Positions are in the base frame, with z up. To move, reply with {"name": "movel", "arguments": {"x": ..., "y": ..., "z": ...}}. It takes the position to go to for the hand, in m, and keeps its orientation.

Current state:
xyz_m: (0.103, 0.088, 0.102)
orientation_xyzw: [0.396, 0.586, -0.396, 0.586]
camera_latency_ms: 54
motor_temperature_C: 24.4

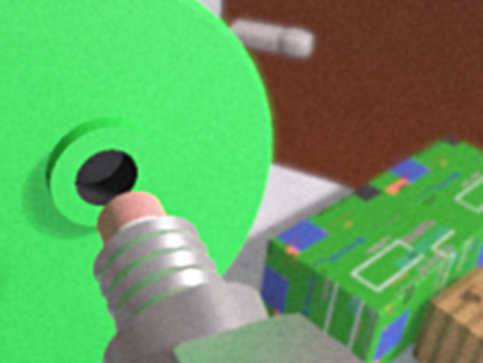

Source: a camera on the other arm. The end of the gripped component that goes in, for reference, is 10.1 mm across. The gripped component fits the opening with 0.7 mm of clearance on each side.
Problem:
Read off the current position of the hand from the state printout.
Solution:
(0.103, 0.088, 0.102)
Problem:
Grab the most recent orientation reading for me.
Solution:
[0.396, 0.586, -0.396, 0.586]
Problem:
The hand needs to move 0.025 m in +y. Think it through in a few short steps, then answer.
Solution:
Now at (0.103, 0.088, 0.102)
Move by (0.000, 0.025, 0.000)
x: 0.103 + 0.000 = 0.103
y: 0.088 + 0.025 = 0.113
z: 0.102 + 0.000 = 0.102
Answer: {"name": "movel", "arguments": {"x": 0.103, "y": 0.113, "z": 0.102}}
